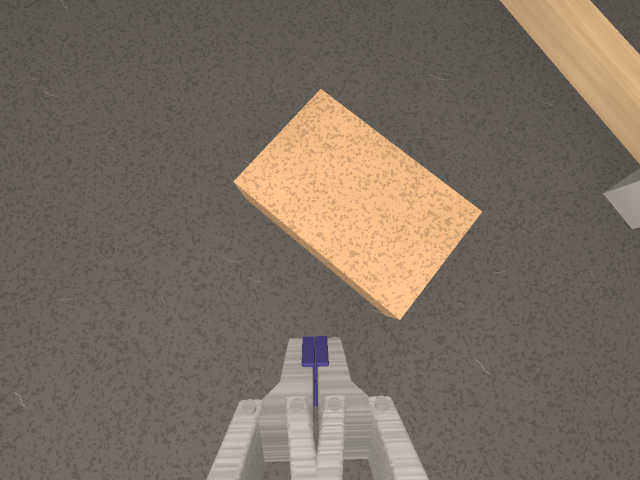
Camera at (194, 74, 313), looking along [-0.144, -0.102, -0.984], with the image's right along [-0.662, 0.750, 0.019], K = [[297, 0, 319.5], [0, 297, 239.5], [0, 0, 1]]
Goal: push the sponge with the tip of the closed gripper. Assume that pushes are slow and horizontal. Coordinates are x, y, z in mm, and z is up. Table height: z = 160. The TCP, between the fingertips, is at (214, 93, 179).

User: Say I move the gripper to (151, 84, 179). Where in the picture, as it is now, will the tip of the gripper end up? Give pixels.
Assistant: (391, 234)

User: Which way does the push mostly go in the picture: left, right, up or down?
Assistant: up

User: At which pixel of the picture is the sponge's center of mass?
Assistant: (353, 205)

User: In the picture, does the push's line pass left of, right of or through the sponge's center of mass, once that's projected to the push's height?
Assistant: Right of it

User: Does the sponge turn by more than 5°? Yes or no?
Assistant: Yes
